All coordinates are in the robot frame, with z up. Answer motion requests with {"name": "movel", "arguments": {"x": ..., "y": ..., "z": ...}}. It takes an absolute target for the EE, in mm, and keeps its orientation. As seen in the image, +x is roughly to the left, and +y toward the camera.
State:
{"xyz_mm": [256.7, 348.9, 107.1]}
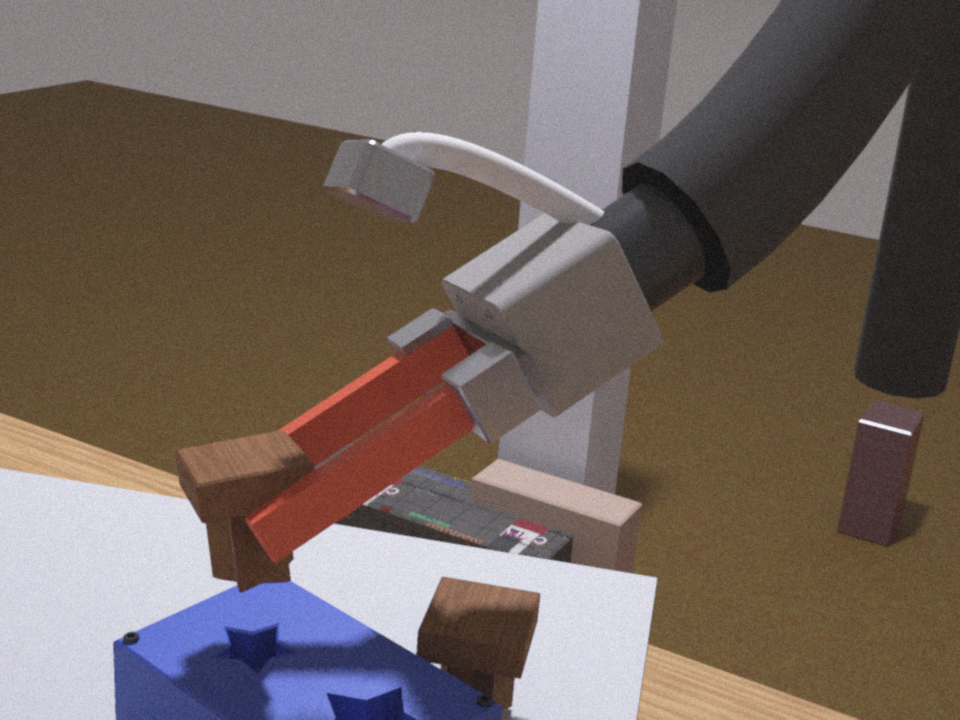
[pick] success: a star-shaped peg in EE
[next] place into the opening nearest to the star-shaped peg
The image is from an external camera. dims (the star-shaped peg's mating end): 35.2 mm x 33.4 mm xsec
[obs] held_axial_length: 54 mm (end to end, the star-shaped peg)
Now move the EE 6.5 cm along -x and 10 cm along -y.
{"name": "movel", "arguments": {"x": 191.7, "y": 248.9, "z": 107.1}}

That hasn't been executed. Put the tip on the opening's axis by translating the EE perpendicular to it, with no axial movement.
{"name": "movel", "arguments": {"x": 257.7, "y": 348.0, "z": 107.1}}
